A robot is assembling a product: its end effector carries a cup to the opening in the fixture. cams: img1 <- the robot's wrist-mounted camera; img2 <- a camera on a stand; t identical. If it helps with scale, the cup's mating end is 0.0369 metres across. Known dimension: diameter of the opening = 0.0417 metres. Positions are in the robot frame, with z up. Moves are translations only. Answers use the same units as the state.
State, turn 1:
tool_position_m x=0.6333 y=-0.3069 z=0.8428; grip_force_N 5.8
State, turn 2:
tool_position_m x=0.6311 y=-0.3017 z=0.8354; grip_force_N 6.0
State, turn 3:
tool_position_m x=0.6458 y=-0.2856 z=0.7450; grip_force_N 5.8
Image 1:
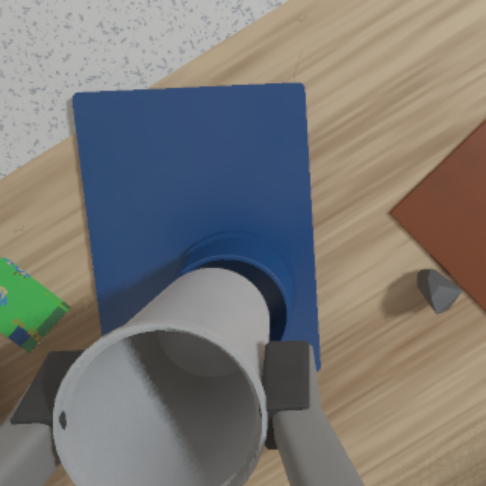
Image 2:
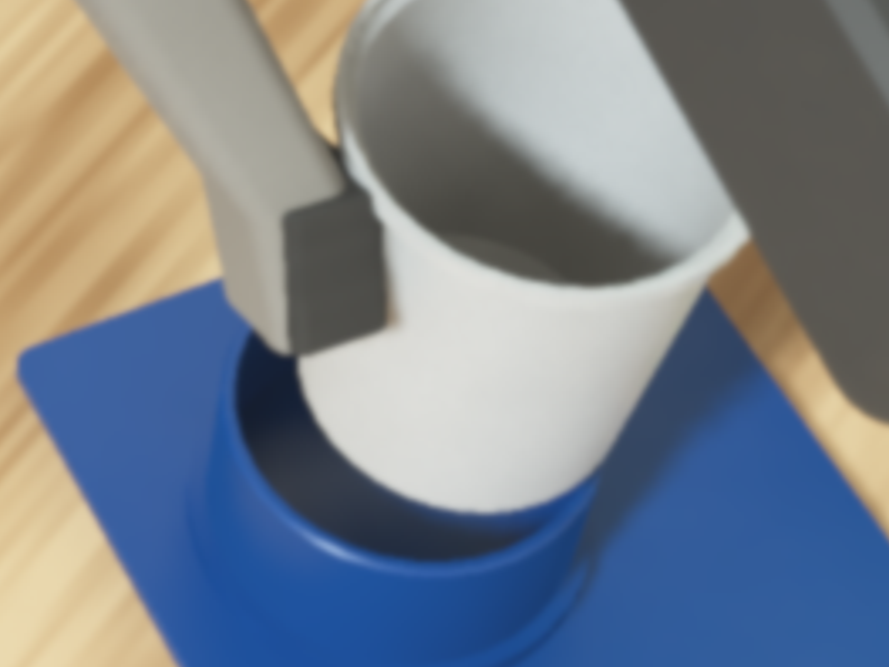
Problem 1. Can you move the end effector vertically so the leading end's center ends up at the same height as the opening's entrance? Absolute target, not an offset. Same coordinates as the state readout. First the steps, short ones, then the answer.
Now at x=0.6458 y=-0.2856 z=0.7450
Move by x=0.0000 y=0.0000 z=-0.0104
x: 0.6458 + 0.0000 = 0.6458
y: -0.2856 + 0.0000 = -0.2856
z: 0.7450 - 0.0104 = 0.7346
Answer: x=0.6458 y=-0.2856 z=0.7346

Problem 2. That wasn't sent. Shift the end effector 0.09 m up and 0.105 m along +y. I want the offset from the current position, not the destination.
x=0.0000 y=0.1050 z=0.0900

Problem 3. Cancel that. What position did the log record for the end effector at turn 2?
x=0.6311 y=-0.3017 z=0.8354
